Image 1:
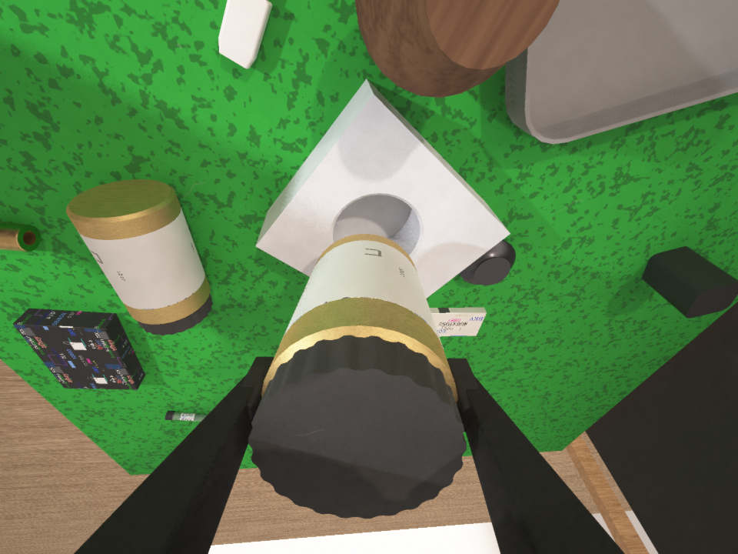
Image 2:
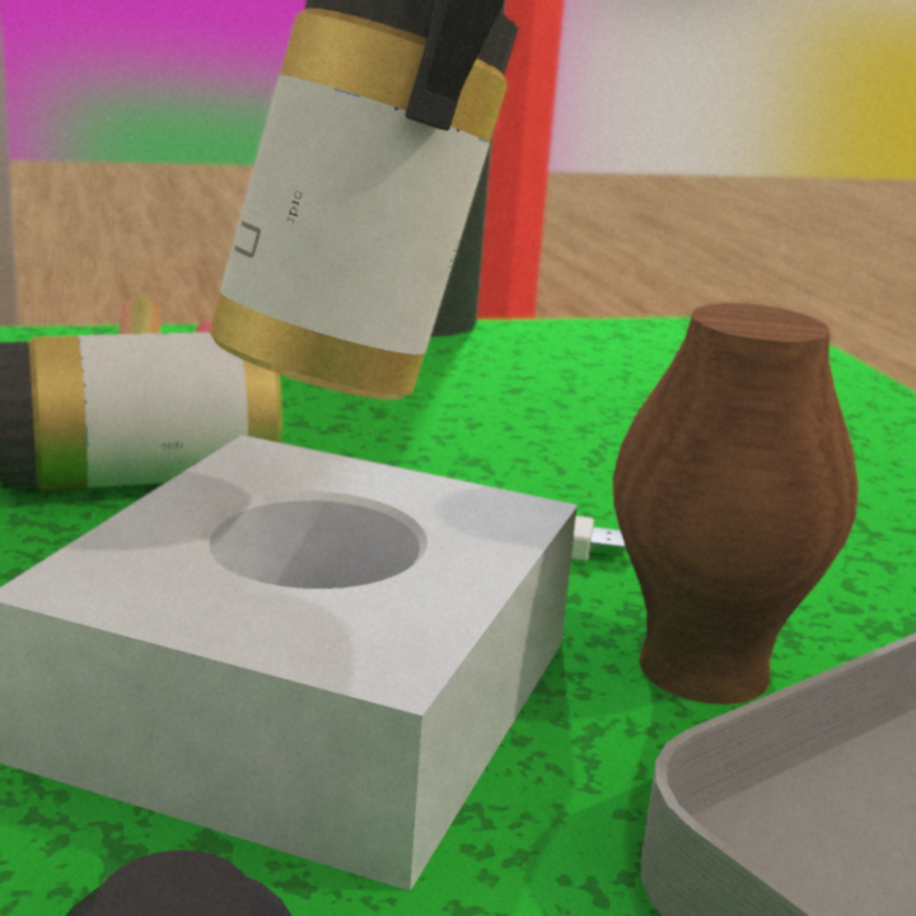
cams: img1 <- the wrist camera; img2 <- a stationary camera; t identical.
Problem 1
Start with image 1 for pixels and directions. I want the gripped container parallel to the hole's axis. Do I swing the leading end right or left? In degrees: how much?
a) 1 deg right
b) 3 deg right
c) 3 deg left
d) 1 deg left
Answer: c

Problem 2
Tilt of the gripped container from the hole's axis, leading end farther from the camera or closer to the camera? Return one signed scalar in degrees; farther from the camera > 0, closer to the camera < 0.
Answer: +17

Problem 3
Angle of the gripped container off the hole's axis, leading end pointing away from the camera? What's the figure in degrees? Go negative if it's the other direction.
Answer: +17

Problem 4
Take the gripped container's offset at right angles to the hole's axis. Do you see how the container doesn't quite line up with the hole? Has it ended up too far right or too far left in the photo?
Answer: It's ended up too far left.

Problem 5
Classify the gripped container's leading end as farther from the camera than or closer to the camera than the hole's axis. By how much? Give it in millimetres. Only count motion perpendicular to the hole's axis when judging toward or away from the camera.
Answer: Closer, 1.6 mm

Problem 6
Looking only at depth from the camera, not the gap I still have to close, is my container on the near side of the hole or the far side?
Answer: It's on the near side.
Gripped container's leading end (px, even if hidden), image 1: (365, 283)
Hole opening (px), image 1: (377, 237)
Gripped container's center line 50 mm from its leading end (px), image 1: (362, 338)
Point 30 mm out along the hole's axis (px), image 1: (382, 266)
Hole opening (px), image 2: (315, 536)
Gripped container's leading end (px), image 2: (310, 367)
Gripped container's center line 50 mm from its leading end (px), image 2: (363, 183)
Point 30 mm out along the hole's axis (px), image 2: (318, 433)
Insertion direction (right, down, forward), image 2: [-0.07, 0.93, 0.37]
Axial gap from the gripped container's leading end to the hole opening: 44.4 mm
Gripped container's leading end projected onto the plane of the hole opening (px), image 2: (305, 519)
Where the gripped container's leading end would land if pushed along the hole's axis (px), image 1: (360, 237)
